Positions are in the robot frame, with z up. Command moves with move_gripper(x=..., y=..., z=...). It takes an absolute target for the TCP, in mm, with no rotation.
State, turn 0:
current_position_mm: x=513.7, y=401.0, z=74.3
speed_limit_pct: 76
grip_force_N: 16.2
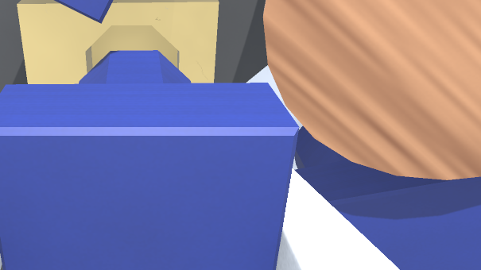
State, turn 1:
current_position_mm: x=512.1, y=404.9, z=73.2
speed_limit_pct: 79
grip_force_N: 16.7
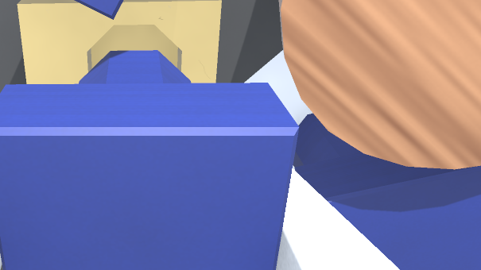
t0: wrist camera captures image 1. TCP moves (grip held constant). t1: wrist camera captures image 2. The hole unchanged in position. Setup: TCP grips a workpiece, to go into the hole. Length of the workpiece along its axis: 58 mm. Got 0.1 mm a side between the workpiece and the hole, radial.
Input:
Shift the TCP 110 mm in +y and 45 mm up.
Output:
move_gripper(x=512.1, y=514.9, z=118.2)
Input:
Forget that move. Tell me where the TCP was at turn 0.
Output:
x=513.7, y=401.0, z=74.3
